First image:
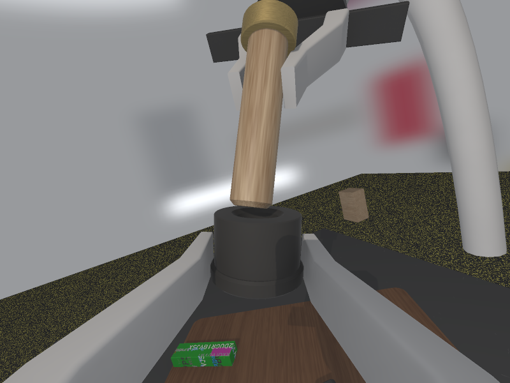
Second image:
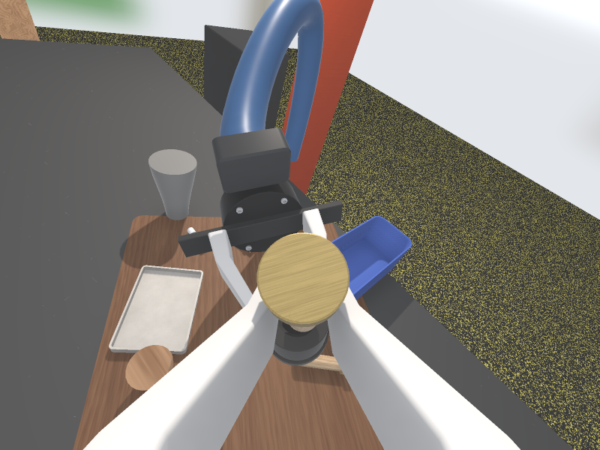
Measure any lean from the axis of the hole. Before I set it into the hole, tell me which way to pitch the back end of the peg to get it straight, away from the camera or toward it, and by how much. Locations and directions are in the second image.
Away from the camera by 13°
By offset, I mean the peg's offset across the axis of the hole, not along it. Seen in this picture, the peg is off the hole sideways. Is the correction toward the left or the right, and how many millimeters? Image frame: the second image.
Toward the left, 3.1 mm
